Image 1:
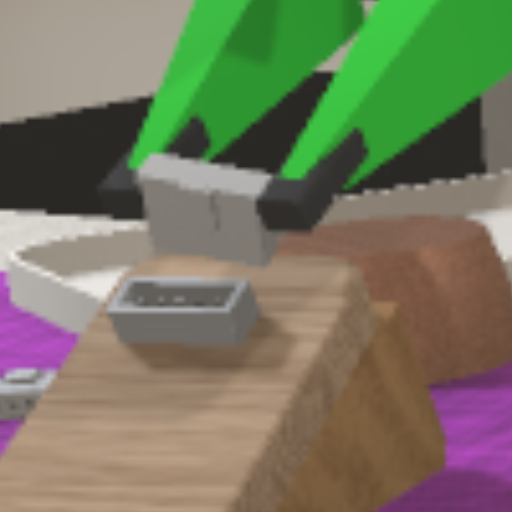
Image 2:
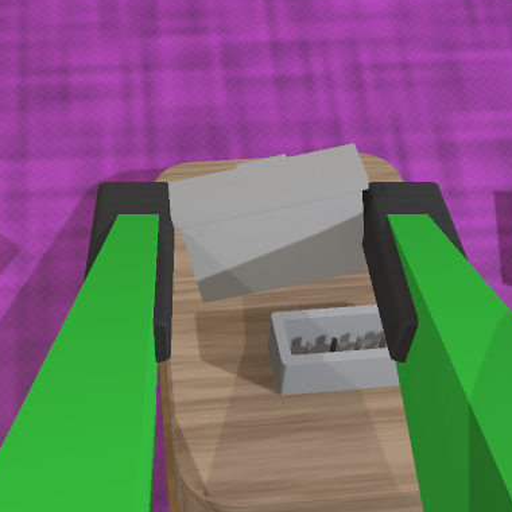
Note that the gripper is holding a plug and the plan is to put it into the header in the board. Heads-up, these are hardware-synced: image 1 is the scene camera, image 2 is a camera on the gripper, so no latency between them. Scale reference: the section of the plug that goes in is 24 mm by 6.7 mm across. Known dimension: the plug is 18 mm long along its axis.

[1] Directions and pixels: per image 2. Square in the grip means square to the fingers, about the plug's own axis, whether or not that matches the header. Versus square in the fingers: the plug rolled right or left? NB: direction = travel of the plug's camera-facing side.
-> Right
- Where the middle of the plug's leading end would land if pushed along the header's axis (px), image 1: [236, 301]
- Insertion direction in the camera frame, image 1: [0.23, 0.79, 0.57]
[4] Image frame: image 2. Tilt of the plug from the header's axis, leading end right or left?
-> Right
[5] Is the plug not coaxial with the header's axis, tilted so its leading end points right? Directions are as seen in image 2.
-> Yes
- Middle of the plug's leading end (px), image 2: [280, 272]
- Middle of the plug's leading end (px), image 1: [215, 248]
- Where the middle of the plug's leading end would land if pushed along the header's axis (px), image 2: [272, 329]
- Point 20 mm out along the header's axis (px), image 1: [144, 215]
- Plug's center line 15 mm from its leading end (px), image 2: [267, 198]
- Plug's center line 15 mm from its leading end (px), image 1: [205, 187]
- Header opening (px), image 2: [361, 331]
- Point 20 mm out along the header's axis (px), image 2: [385, 242]
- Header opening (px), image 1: [177, 294]
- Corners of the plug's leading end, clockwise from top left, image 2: [199, 271], [354, 240], [365, 272], [203, 304]
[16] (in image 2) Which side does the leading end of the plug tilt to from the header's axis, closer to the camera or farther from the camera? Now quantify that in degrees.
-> Farther, 4 deg
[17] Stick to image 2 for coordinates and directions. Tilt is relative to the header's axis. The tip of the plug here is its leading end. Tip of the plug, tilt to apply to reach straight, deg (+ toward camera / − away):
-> 4°
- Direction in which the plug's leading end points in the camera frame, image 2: [0.20, 0.68, 0.70]
